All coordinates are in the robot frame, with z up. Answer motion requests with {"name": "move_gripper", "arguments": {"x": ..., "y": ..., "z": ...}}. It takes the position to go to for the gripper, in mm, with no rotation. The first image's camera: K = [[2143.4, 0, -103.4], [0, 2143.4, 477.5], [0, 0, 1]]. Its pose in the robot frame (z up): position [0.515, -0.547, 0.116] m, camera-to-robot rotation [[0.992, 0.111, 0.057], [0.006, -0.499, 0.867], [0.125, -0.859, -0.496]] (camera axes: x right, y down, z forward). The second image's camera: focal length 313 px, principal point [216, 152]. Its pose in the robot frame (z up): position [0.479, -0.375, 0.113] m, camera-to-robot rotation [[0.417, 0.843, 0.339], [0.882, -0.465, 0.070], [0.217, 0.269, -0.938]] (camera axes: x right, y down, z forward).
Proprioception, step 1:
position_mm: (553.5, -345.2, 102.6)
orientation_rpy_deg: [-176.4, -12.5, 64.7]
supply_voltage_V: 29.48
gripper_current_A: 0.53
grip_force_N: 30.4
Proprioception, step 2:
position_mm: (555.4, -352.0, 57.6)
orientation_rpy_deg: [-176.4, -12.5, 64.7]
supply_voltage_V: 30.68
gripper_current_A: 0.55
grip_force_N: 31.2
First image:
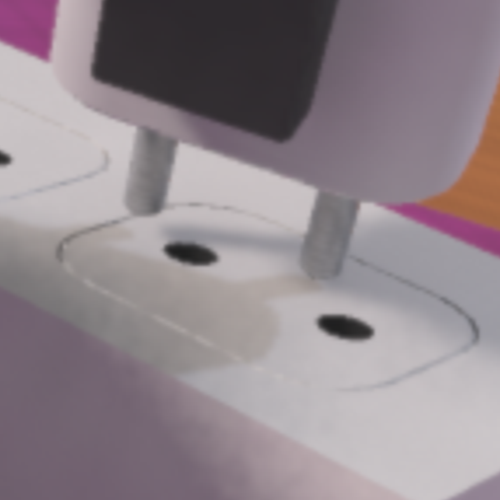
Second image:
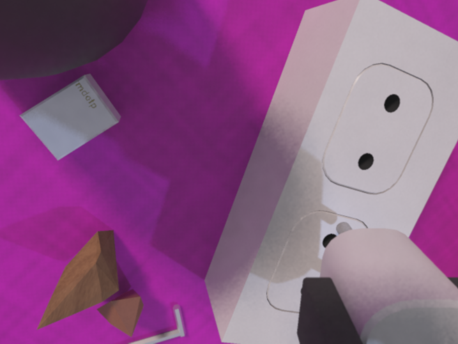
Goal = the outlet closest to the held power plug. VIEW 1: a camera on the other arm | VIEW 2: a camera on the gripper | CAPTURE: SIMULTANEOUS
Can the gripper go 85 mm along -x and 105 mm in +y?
{"name": "move_gripper", "arguments": {"x": 470.4, "y": -247.0, "z": 57.6}}
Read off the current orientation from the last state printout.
[-176.4, -12.5, 64.7]
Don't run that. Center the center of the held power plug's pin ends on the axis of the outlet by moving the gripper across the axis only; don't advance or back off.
{"name": "move_gripper", "arguments": {"x": 558.4, "y": -359.3, "z": 57.6}}
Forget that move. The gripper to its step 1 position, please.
{"name": "move_gripper", "arguments": {"x": 553.5, "y": -345.2, "z": 102.6}}
